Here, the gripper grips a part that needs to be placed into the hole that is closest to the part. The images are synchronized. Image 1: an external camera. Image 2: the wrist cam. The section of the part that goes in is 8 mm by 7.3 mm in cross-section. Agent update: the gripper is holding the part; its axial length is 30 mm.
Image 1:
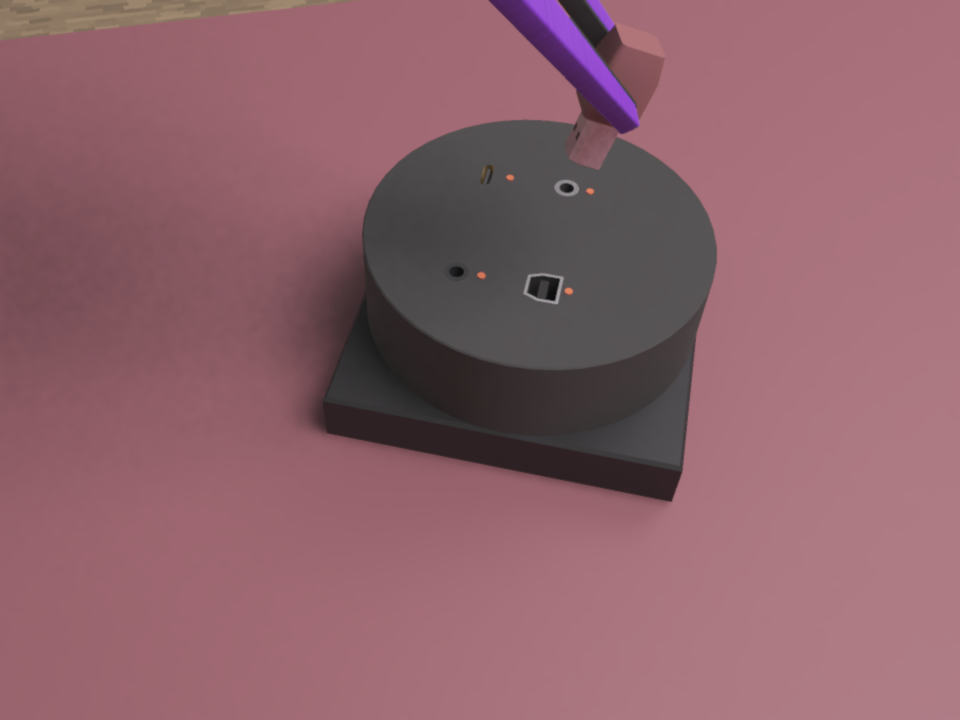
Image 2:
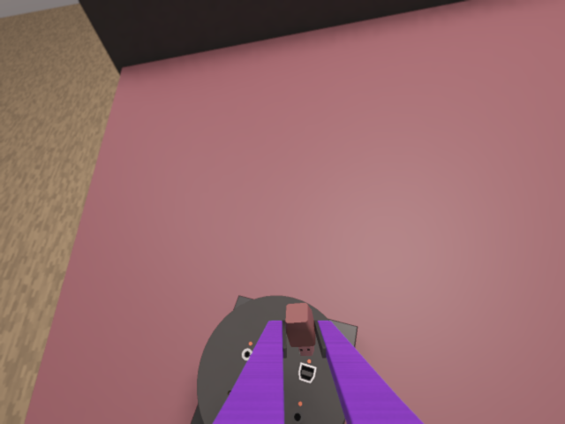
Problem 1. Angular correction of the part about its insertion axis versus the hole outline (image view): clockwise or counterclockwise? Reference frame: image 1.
clockwise
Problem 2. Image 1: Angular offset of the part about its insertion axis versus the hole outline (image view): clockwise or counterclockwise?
counterclockwise
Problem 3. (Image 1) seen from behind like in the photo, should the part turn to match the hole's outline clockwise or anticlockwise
clockwise
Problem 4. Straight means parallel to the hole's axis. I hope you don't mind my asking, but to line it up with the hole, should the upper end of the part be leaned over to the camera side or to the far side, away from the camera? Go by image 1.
Camera side
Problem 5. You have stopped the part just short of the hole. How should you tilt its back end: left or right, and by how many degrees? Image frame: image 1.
Left, 17.0°
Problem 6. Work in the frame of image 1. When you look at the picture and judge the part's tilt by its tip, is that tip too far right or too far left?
The tip is too far left.
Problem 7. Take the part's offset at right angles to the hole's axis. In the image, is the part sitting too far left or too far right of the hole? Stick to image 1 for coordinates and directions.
Right
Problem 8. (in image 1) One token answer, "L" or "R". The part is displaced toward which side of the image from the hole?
R
